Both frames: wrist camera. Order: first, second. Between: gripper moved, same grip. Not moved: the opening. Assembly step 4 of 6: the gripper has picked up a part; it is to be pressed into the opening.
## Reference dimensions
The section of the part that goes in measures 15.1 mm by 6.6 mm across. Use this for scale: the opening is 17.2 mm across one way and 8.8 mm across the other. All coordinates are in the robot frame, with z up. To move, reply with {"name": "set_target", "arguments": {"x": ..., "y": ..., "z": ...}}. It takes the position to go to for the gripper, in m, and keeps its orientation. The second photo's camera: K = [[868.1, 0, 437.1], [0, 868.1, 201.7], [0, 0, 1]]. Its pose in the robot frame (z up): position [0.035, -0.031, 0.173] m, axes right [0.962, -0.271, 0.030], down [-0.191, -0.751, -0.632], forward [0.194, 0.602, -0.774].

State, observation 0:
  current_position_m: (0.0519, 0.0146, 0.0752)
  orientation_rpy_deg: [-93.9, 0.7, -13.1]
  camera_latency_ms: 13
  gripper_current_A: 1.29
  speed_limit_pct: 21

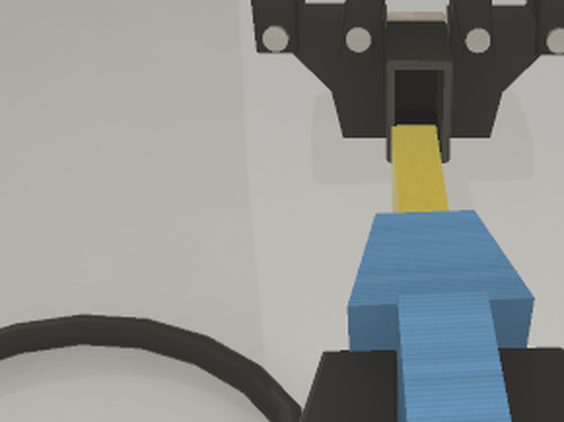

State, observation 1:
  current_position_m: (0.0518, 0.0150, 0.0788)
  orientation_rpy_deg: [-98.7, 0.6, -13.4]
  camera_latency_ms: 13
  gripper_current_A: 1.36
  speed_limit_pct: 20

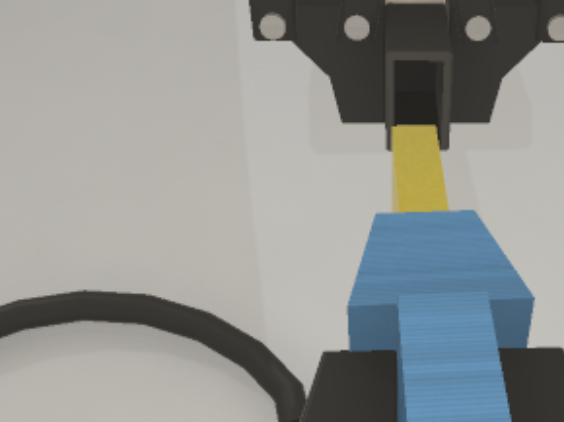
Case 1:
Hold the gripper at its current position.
{"name": "set_target", "arguments": {"x": 0.0518, "y": 0.0150, "z": 0.0788}}
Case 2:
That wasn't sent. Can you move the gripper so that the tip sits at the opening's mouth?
{"name": "set_target", "arguments": {"x": 0.0584, "y": 0.0359, "z": 0.0702}}
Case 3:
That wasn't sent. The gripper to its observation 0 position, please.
{"name": "set_target", "arguments": {"x": 0.0519, "y": 0.0146, "z": 0.0752}}
